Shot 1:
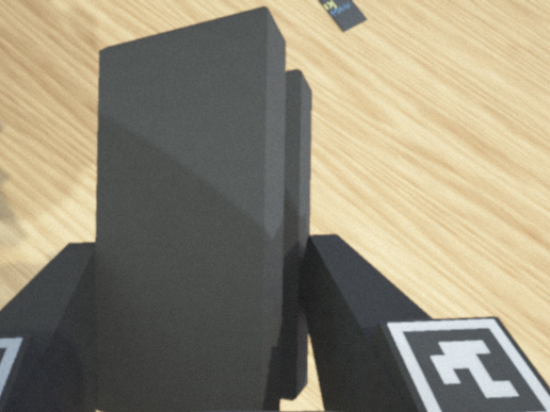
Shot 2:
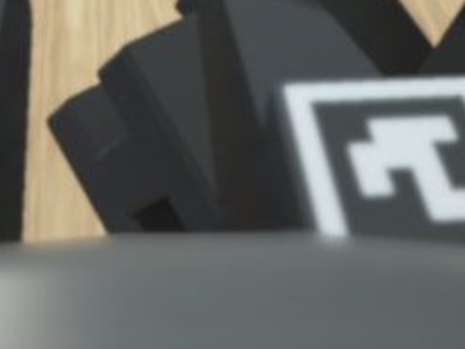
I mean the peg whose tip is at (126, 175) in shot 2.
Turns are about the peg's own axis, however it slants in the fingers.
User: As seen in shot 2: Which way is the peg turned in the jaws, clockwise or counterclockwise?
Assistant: Clockwise

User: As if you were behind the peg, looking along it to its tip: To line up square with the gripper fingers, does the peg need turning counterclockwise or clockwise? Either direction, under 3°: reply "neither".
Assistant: Clockwise
